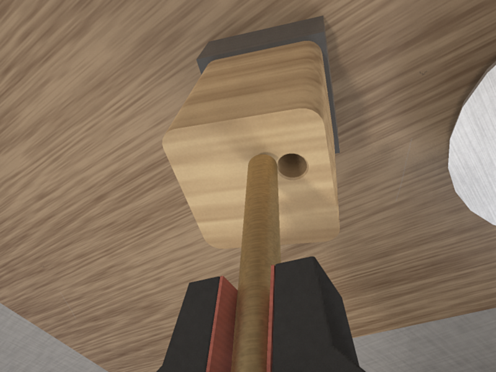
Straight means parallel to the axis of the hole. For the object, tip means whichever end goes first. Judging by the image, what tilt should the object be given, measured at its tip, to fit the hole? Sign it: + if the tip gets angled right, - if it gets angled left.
5°
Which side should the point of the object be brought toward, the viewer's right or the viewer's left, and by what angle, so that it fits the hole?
The viewer's right, 5°
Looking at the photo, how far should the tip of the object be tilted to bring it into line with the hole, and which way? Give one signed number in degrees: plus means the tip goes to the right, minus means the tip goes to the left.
5°
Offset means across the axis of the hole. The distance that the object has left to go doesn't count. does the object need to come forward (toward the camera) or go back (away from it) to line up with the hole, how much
back, 1 mm
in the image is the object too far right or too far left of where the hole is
too far left
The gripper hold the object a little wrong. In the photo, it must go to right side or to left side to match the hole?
Right side
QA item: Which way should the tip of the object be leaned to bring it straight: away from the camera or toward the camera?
The tip should be leaned 4° toward the camera.
